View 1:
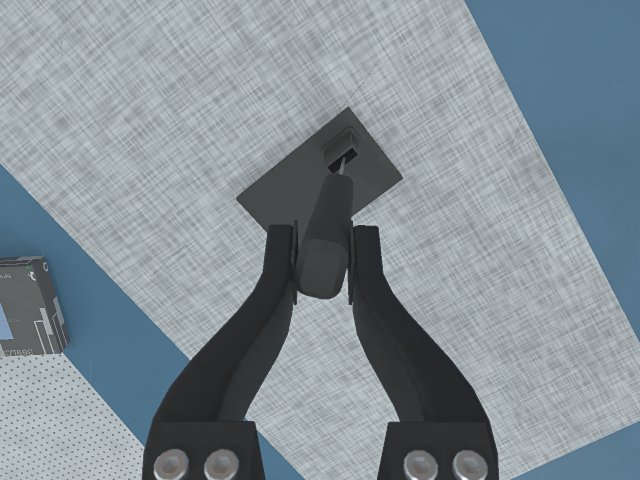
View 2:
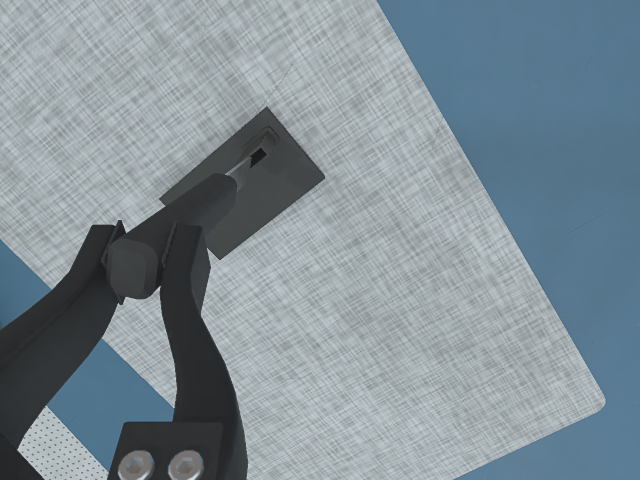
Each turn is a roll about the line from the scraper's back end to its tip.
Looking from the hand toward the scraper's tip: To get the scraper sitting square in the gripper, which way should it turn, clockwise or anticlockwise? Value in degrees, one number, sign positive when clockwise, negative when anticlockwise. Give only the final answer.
-12
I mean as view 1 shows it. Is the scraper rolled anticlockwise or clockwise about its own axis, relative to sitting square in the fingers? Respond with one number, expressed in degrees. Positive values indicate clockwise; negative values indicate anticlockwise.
12
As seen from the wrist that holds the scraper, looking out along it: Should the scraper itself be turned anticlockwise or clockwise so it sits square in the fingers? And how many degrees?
anticlockwise, 12 deg
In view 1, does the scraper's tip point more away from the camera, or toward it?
away
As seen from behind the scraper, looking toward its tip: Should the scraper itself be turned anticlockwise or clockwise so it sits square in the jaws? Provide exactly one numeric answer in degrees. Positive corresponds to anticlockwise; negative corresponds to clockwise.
12
